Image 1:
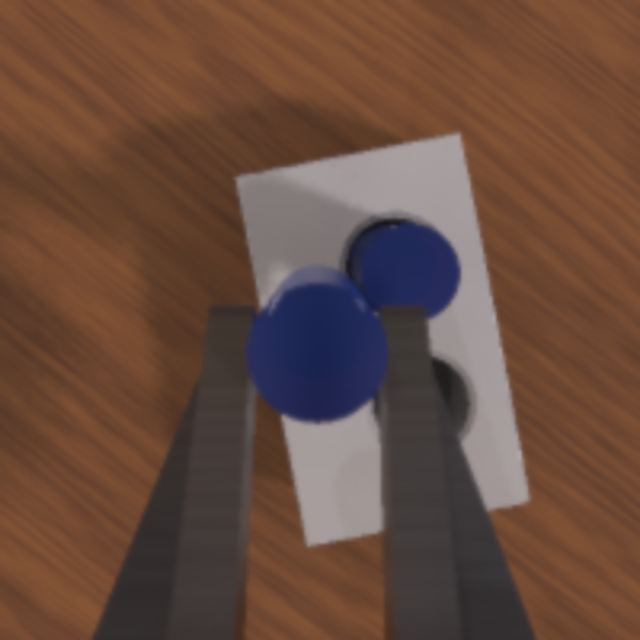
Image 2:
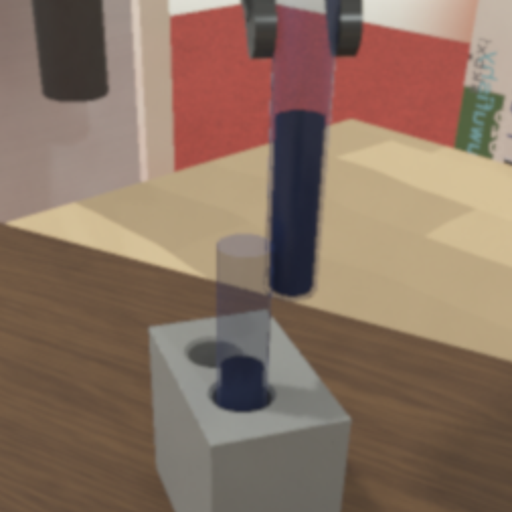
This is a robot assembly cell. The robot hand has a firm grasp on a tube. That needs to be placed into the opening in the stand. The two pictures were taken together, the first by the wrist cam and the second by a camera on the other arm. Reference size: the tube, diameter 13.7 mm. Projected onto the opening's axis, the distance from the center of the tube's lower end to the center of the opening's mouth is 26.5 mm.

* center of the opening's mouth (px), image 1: (421, 405)
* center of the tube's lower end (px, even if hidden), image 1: (317, 311)
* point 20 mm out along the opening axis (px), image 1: (430, 419)
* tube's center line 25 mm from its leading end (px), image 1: (317, 321)
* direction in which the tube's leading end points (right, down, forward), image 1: [0.03, 0.09, 1.00]
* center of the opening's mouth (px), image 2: (215, 351)
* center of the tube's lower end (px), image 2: (290, 290)
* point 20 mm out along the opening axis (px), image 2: (215, 287)
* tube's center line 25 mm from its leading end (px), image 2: (295, 194)
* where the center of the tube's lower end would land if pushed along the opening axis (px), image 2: (285, 378)
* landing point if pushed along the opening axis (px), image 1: (317, 303)

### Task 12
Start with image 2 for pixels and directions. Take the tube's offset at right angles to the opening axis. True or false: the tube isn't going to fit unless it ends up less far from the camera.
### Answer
False

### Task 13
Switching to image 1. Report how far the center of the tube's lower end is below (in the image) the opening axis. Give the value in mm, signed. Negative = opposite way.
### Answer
-16.9
